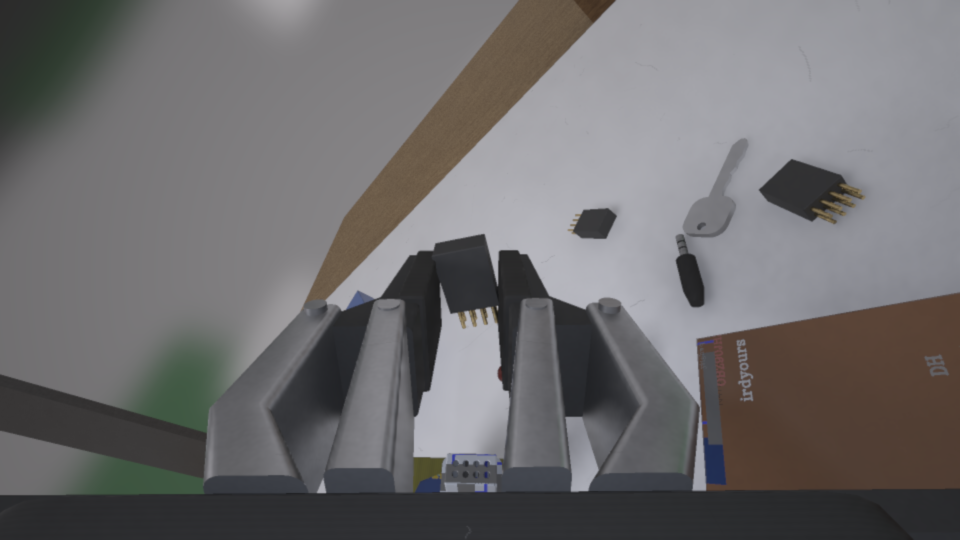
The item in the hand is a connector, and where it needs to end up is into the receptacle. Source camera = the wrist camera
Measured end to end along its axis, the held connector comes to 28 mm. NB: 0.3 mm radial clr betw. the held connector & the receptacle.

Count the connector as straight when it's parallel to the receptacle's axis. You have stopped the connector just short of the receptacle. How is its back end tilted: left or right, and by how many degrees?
Left, 11.9°
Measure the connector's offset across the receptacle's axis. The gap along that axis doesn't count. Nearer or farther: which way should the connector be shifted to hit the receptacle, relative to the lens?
Nearer
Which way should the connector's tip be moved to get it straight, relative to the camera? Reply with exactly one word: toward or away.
away
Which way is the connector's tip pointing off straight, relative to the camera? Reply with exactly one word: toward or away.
toward
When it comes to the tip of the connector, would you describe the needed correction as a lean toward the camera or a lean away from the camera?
Away
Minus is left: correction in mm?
-4.6 mm
